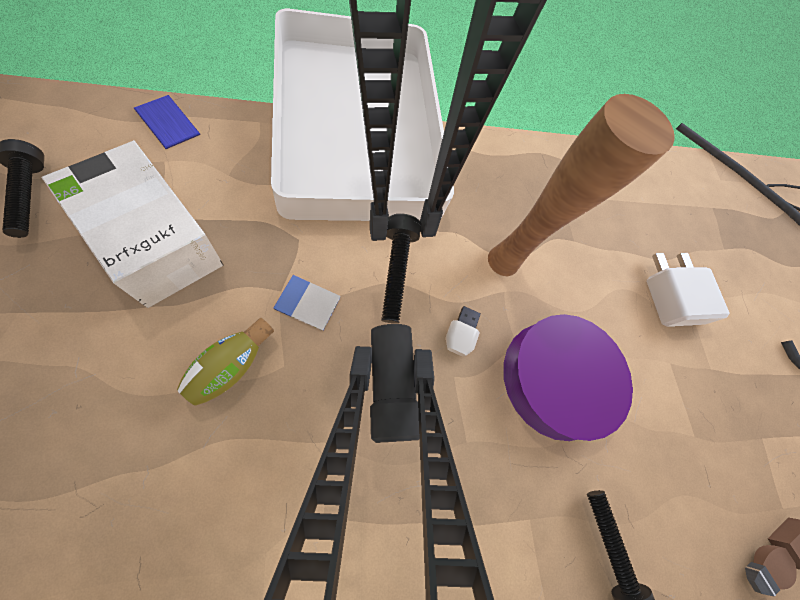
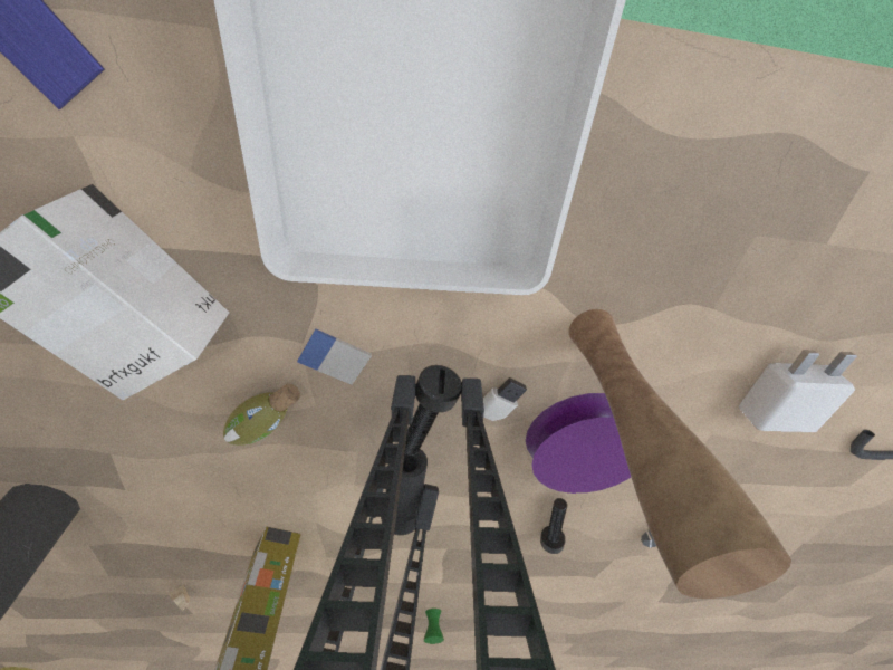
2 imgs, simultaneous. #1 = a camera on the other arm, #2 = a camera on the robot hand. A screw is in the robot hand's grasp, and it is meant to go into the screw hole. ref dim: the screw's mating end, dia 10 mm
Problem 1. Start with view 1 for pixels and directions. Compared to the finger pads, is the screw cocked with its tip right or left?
Left
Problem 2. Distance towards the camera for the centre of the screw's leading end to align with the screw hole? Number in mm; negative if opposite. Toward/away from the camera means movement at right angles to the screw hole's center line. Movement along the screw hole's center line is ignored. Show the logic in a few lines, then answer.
View 1: tip at [390, 321], screw hole at [391, 330]
View 2: tip at [410, 447], screw hole at [408, 460]
Let g be the gap along the axis, d the offset away from view 1's camera, and s the offset to the right in view 1
s ≈ -0.2 mm
In view 1 it looks 4.2 mm out along the axis: 0.96 g - 0.29 d = 4.2
In view 2 it looks 6.5 mm out along the axis: 0.62 g + 0.78 d - 0.08 s = 6.5
Solving: g = 5.6 mm, d = 3.9 mm
Answer: 3.9
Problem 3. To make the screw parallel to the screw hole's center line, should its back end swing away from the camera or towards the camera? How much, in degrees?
Away, 9°
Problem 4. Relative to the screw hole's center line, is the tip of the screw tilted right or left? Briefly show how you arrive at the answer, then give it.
Tip at [390, 321]
50 mm back along its center line: [402, 230]
If it were straight, that would be at [385, 236]
The difference has a component of 17.1 px right
At about 1.82 px/mm, that's 17.1 / 1.82 = 9.4 mm
Its back end leans asin(9.4 / 50) = 11° that way, so its tip points left
Answer: Left
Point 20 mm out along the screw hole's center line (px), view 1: [389, 292]
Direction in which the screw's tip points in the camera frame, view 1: [-0.13, 0.97, -0.22]
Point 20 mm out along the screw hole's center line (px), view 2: [411, 433]
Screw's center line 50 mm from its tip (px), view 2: [437, 389]
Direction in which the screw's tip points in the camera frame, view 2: [-0.30, 0.67, 0.68]
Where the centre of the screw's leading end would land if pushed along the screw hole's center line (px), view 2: [409, 454]
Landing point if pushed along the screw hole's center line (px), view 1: [390, 332]
